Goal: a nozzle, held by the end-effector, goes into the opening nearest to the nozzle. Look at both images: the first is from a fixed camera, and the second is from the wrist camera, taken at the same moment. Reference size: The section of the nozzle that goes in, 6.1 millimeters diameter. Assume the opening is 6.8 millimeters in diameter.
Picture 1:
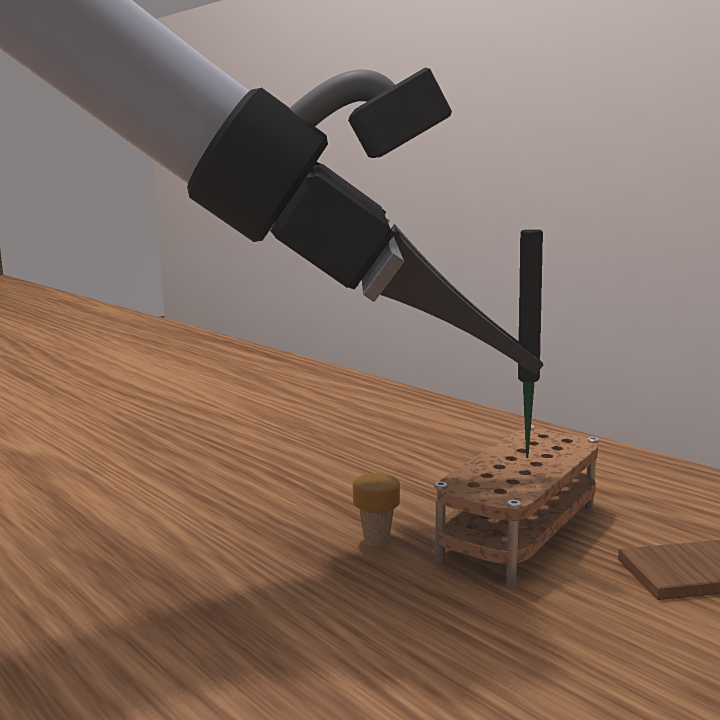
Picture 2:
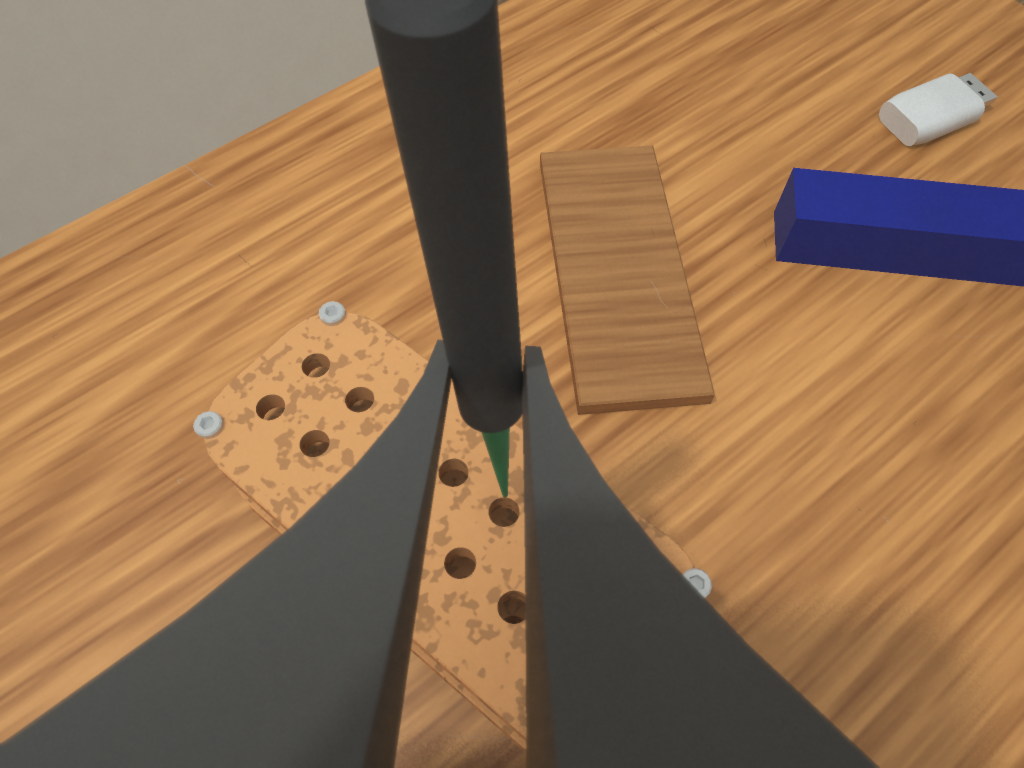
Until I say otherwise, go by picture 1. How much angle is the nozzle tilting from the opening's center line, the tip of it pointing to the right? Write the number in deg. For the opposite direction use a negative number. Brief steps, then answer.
Tip at (527, 457)
50 mm back along its center line: (529, 363)
If it were straight, that would be at (530, 364)
The difference has a component of 2.0 px to the left
At about 2.03 px/mm, that's 2.0 / 2.03 = 1.0 mm
Its upper end leans asin(1.0 / 50) = 1° that way, so its tip points to the right
Answer: +1
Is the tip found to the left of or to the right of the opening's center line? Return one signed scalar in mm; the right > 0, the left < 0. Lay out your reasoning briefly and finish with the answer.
Tip at (527, 457), opening at (525, 472)
Gap along the axis ≈ 8.4 mm
Pushed straight in, it lands at (526, 472)
Its miss has a component of 1.6 px to the right
Scale that way ≈ 1.96 px/mm
Offset = 1.6 / 1.96 = 0.8 mm
Answer: +0.8
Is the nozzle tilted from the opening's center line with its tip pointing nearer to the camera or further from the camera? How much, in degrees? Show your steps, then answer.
If it were straight, the nozzle would be seen about 69° from end-on
It's seen about 72° from end-on
Its upper end leans 72 - 69 = 3° further from the camera, so its tip points nearer to the camera
Answer: 3 degrees nearer
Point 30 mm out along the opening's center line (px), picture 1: (527, 417)
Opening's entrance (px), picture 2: (504, 511)
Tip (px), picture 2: (505, 494)
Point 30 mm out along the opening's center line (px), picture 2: (503, 456)
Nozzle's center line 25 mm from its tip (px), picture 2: (497, 445)
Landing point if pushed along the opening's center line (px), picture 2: (505, 508)
